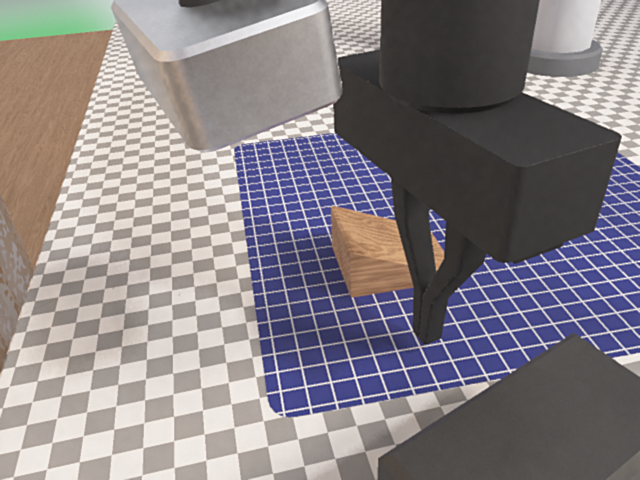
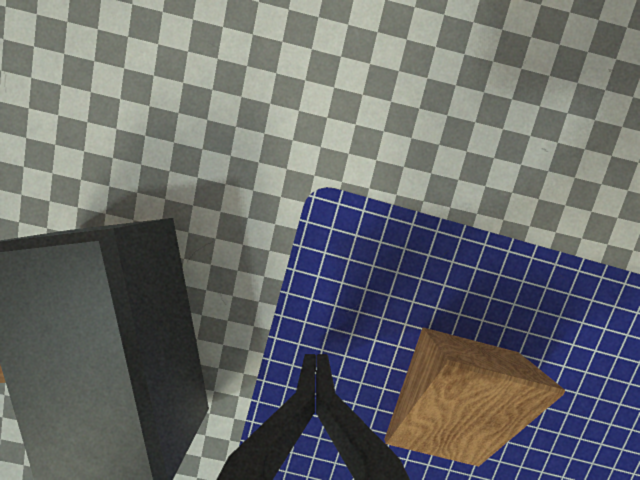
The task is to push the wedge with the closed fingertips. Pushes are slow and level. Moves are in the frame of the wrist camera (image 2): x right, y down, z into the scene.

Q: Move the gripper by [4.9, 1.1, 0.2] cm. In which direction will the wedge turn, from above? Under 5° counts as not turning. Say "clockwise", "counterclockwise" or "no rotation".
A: no rotation

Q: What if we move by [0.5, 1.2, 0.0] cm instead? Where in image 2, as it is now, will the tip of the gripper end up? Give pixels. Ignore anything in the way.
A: [328, 392]

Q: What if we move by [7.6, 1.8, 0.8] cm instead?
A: [482, 397]
